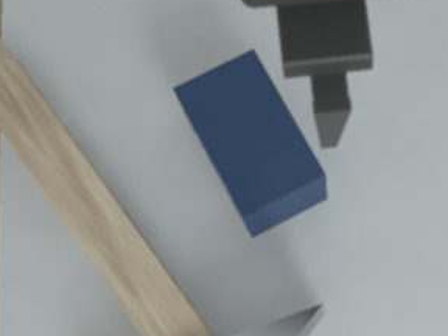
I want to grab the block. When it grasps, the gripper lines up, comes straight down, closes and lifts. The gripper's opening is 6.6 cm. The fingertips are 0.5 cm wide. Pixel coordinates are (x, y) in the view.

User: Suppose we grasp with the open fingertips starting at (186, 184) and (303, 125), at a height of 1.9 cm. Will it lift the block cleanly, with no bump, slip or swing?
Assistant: Yes.
